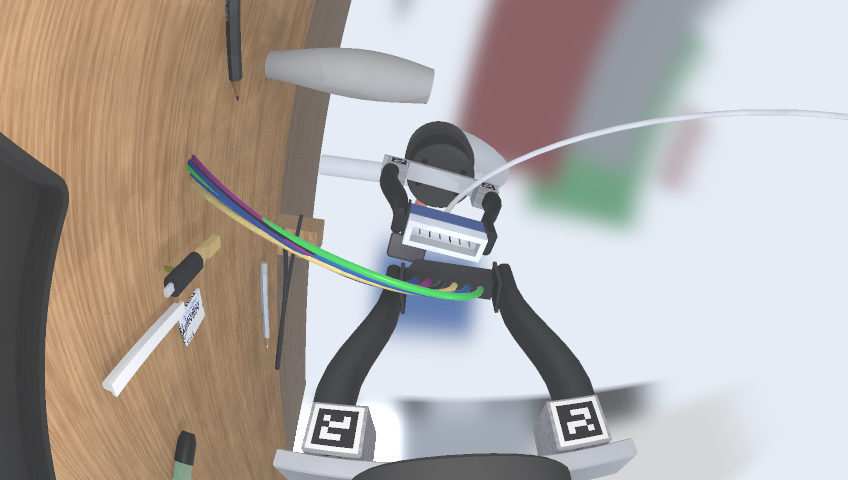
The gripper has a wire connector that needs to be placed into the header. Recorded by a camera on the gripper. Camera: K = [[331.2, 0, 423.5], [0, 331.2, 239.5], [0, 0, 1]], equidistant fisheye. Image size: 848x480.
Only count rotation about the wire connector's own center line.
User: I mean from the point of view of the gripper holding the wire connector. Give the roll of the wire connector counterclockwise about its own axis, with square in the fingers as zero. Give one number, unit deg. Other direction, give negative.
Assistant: -6
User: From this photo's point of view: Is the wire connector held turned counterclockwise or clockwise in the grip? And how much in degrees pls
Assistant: 6° clockwise
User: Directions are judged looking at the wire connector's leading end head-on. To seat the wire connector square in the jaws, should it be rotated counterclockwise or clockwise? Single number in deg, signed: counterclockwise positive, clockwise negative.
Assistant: -6
